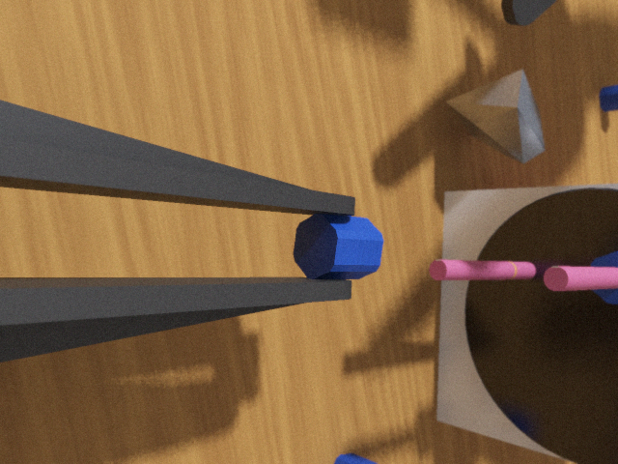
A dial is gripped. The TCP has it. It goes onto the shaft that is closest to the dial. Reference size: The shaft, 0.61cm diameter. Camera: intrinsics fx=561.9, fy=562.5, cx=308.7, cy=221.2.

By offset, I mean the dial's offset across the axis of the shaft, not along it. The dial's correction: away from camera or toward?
Away from the camera.
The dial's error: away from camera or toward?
Toward the camera.
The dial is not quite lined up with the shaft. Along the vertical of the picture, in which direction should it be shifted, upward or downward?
Downward
